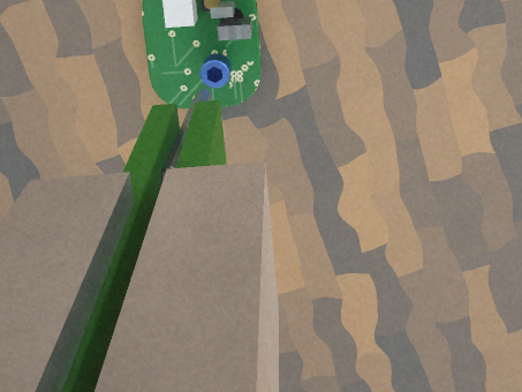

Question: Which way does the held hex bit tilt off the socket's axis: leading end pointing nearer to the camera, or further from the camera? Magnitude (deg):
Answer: further, 3°
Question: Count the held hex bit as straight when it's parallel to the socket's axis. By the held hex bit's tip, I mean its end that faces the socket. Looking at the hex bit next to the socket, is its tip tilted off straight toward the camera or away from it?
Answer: Its tip is tilted off away from the camera.
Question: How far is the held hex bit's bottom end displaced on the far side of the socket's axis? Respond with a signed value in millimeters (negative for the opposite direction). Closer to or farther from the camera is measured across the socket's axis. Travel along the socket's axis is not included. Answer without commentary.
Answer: 3.8
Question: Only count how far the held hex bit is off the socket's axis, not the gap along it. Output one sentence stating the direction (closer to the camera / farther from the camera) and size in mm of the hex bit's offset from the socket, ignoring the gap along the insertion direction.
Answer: The hex bit is 3.8 mm farther from the camera.
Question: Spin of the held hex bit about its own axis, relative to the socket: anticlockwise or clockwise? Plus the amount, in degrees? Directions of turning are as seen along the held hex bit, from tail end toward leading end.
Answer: 0°
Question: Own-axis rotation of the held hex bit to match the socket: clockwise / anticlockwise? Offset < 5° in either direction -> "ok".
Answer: ok
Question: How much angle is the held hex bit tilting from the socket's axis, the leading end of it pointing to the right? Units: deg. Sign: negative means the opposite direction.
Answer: 1
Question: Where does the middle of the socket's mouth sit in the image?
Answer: [214, 74]
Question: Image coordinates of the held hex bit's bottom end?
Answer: [203, 95]
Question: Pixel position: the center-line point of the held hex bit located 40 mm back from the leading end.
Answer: [179, 157]
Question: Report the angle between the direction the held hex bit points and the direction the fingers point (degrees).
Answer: 6°
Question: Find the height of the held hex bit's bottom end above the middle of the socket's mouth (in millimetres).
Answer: 6.8 mm
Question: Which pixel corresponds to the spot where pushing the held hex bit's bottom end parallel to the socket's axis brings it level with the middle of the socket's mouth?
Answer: [206, 86]
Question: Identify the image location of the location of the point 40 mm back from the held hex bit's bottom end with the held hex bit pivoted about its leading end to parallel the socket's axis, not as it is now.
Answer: [180, 168]
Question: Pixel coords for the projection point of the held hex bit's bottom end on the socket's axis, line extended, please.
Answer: [212, 83]
